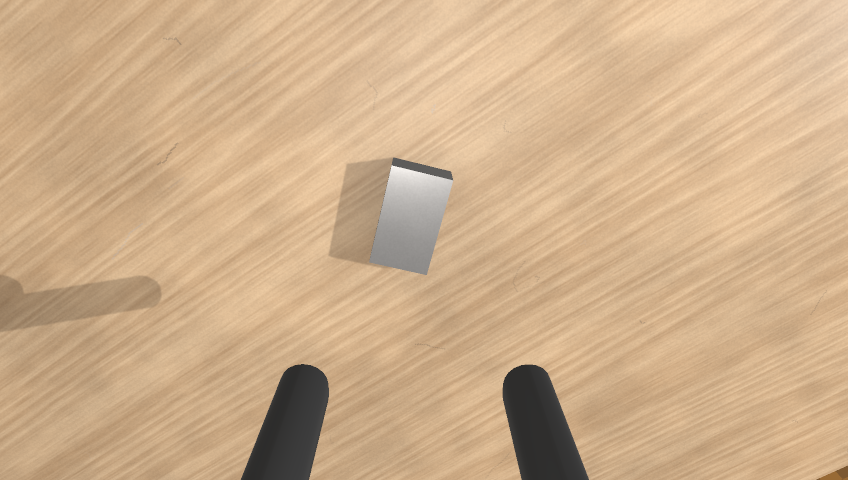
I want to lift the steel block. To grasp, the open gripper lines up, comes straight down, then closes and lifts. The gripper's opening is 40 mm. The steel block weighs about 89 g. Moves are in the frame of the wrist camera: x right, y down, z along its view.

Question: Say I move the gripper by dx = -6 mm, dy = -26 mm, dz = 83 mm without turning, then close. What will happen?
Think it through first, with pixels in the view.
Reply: Open fingertips: (352, 258) and (454, 258)
Their height above the table: 7 mm
Way in: clear.
The fingers overlap it by 6 mm from their tips.
Width at the pads: 22 mm
Once gripped, the pads press on it about 5° from head-on.
Weight: about 89 g
Center of mass: (410, 216), 16 mm horizontally from the middle of where it's gripped
The pads can hold that.
Answer: It's held firmly, and lifts cleanly.

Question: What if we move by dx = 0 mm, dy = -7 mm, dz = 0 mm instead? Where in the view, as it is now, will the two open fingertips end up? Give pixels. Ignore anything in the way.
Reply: (329, 352) and (501, 353)

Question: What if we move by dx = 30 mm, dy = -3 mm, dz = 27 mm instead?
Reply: (453, 349) and (593, 349)

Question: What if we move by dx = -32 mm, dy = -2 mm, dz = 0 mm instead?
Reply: (194, 376) and (366, 376)
